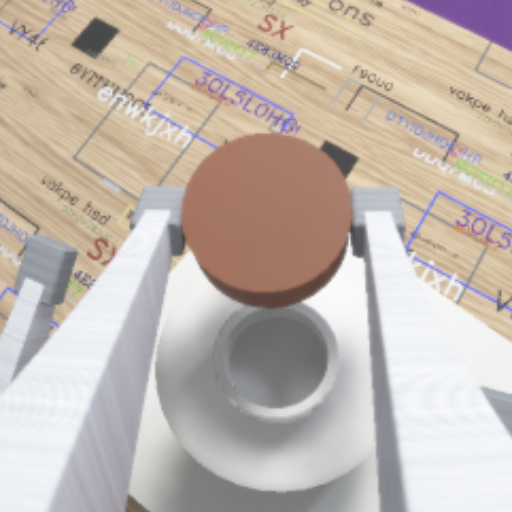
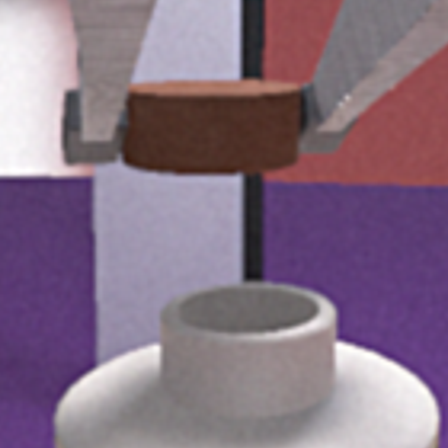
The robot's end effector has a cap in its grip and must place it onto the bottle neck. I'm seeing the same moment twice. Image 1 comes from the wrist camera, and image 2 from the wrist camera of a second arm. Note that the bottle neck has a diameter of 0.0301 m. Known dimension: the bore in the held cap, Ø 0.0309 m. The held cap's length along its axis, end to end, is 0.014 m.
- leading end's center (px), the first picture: (270, 232)
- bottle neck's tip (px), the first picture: (275, 357)
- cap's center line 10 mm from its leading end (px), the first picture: (267, 216)
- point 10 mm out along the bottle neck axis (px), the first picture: (273, 350)
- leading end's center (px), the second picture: (211, 160)
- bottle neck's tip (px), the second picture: (248, 308)
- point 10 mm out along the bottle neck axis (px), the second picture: (248, 251)
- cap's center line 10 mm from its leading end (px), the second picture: (210, 108)
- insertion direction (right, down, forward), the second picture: [-0.01, 0.99, 0.13]
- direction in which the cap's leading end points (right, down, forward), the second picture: [-0.01, 0.99, 0.13]
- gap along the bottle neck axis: 21.9 mm
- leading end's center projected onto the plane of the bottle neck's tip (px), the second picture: (211, 270)
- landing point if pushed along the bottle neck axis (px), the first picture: (275, 261)
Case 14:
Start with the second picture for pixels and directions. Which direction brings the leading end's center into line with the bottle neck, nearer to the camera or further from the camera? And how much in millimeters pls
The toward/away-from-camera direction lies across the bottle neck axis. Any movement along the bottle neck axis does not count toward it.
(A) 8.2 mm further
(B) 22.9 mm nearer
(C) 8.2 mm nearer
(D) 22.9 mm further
B
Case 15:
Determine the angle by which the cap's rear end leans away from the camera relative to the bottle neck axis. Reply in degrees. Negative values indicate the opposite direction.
0
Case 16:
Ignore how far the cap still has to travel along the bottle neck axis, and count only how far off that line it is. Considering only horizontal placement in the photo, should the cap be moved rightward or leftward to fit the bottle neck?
It should be moved rightward.
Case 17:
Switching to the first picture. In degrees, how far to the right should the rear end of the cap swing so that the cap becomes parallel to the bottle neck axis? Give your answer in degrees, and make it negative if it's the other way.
0
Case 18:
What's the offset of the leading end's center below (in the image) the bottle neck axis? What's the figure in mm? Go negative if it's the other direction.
-23.8
